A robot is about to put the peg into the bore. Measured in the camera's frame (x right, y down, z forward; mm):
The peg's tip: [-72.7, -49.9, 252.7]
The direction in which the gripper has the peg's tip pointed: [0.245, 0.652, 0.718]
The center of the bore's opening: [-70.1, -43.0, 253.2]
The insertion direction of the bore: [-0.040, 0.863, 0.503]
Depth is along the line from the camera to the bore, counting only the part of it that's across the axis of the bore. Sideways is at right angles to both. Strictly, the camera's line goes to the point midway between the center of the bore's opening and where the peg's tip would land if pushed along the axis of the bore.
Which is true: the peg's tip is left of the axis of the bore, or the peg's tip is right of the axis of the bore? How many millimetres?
Left, 2.0 mm

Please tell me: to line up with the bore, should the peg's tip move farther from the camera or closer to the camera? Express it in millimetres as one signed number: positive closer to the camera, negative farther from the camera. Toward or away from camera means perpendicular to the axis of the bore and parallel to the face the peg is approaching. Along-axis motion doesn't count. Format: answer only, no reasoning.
3.7

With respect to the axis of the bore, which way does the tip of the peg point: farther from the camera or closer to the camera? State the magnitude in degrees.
Farther, 13°

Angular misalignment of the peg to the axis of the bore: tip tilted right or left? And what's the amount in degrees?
Right, 20°
